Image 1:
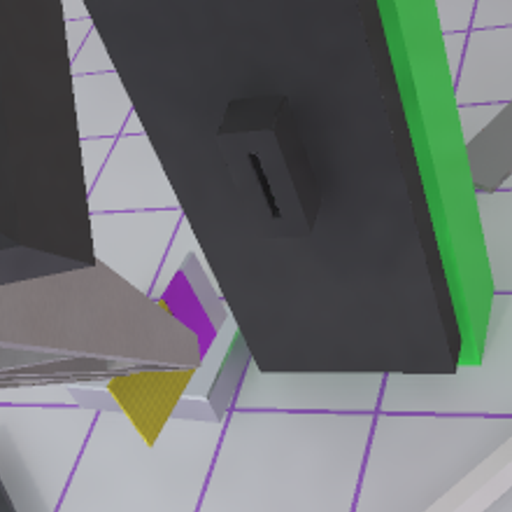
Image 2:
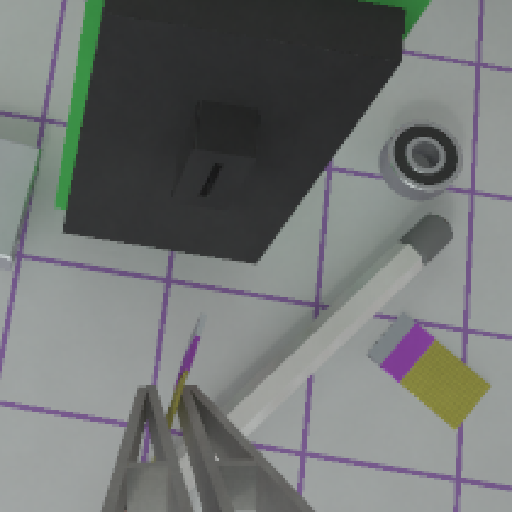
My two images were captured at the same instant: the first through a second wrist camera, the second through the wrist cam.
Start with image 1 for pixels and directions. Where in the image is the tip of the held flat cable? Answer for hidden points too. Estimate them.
(209, 283)

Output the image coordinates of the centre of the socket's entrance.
(264, 187)

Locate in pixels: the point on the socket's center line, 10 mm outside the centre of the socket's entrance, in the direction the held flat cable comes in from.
(250, 226)

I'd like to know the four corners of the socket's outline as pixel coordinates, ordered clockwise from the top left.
(247, 154), (255, 153), (281, 218), (273, 218)

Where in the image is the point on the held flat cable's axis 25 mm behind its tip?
(135, 408)

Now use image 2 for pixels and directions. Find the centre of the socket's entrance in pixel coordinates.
(210, 181)

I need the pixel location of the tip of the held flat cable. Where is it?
(198, 325)

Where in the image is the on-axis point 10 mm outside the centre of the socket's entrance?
(204, 232)

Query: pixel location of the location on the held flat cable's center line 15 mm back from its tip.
(172, 408)

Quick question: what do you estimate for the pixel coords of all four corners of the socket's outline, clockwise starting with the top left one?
(214, 164), (223, 165), (207, 197), (199, 196)

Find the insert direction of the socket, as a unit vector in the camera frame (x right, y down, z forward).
[0.15, -0.94, 0.30]

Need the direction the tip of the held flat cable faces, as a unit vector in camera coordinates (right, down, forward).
[0.33, -0.90, 0.28]

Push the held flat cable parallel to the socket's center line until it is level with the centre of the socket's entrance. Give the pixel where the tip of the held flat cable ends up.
(217, 169)

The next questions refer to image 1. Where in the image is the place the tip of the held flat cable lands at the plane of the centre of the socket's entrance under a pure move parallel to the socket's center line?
(255, 162)

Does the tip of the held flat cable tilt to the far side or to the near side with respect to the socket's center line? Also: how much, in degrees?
near side, 6°

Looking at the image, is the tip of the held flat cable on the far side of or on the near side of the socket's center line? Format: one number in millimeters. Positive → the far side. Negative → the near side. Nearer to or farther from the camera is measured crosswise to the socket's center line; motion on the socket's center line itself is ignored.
-5

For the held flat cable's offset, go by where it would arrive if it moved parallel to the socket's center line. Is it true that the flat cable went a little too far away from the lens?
No

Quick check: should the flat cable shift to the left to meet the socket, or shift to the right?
It should shift to the right.

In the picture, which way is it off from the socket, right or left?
left

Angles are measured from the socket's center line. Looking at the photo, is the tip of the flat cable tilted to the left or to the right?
To the right.

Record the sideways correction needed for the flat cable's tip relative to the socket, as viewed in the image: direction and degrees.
Left, 8°
